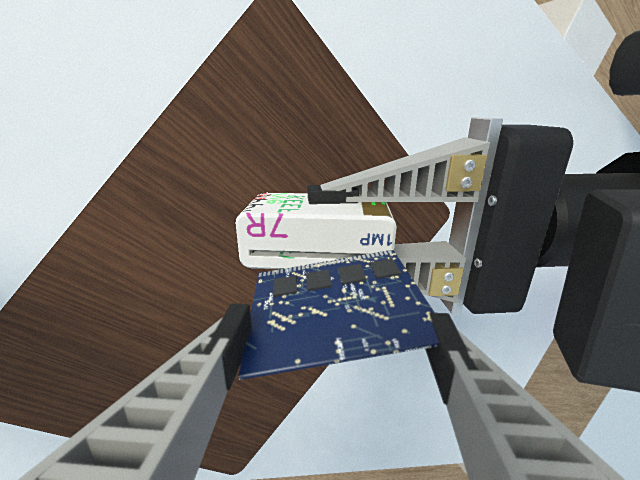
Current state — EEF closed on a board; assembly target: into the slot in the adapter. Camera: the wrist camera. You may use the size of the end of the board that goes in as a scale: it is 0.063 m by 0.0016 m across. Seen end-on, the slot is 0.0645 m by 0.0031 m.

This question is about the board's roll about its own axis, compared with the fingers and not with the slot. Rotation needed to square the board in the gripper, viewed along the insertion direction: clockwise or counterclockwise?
Clockwise
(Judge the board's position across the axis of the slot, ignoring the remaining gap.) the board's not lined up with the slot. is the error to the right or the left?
to the right
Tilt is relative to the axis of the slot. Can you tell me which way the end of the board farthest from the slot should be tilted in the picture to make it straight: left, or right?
Left
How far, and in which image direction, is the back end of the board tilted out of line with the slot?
8° to the right
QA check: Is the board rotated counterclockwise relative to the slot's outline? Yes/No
Yes
